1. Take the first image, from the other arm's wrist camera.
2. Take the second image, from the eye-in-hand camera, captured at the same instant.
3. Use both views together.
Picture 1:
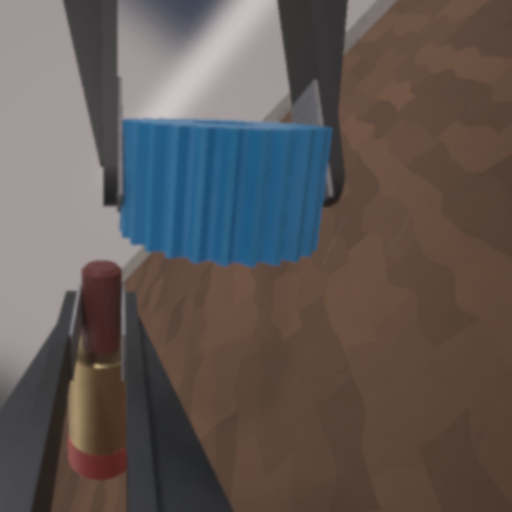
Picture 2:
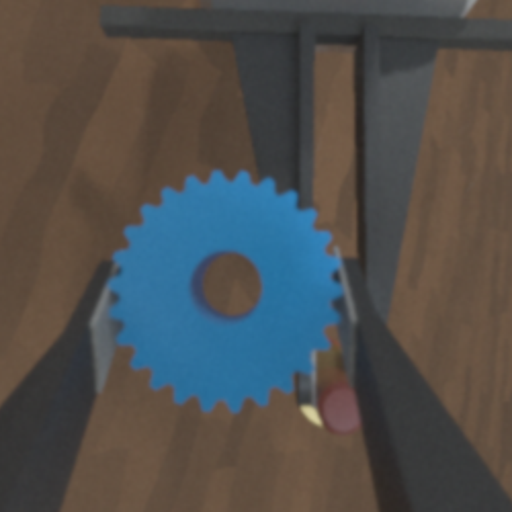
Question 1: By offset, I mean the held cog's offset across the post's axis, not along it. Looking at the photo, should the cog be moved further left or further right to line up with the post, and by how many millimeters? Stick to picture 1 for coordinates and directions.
Further left, 25.3 mm
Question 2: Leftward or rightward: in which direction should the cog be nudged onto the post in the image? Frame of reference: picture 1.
Leftward
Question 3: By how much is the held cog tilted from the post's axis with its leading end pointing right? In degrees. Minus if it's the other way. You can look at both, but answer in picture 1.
-1
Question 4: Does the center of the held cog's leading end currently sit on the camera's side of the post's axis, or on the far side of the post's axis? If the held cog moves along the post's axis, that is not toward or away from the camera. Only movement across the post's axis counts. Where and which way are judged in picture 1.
camera's side
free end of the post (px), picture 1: [101, 265]
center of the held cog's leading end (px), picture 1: [214, 233]
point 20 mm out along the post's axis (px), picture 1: [102, 190]
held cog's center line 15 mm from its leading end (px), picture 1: [220, 158]
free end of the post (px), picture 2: [342, 409]
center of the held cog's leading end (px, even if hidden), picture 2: [233, 283]
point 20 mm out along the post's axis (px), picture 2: [356, 433]
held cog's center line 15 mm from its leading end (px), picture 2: [228, 286]
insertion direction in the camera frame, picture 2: [-0.03, 0.21, 0.98]
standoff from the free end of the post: 16.4 mm
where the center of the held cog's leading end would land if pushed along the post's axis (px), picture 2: [235, 281]
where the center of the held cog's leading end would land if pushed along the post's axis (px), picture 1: [210, 309]
